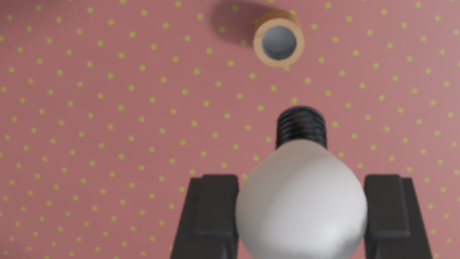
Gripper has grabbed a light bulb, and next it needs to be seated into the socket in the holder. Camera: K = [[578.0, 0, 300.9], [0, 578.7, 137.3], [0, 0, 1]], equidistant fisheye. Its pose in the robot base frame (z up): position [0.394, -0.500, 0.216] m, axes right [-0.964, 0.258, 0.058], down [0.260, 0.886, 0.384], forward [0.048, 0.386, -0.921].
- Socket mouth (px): (278, 43)
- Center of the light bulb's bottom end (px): (301, 123)
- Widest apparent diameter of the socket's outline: 36 px
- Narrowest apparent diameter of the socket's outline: 35 px
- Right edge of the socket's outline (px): (296, 42)
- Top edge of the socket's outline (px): (278, 25)
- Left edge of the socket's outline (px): (260, 43)
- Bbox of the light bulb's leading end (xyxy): [276, 104, 325, 141]
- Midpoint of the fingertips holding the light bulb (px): (301, 192)
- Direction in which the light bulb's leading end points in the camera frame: [0.00, -0.68, 0.73]
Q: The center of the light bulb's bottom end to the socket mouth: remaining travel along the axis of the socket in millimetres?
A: Hard to tell when looking along the axis: about 53 to 75 mm. A look from the side would help.
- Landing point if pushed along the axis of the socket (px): (289, 50)
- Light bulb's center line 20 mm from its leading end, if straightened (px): (307, 159)
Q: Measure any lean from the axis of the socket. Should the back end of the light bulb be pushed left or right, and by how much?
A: Right, 3.1°
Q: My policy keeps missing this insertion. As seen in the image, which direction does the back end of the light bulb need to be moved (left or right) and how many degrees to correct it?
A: Right, 3.1 degrees
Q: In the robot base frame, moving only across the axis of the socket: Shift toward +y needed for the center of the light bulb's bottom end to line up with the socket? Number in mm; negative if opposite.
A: -3.5
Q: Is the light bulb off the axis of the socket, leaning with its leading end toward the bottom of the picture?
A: No
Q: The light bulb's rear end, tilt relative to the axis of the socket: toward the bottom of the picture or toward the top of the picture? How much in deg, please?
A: 20.3 degrees down
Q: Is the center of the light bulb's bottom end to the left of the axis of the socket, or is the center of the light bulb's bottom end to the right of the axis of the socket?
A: Right
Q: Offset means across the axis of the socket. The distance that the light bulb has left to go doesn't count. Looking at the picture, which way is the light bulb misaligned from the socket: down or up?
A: Down
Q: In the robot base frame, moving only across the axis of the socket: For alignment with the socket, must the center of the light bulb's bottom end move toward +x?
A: Yes
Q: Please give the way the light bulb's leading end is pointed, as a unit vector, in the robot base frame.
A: [-0.14, -0.32, -0.94]
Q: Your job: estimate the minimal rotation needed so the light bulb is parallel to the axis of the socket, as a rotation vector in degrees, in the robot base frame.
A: [19, -8, 0]
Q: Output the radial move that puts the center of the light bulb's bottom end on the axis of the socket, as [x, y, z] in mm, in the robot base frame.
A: [2.9, -3.5, 0.0]
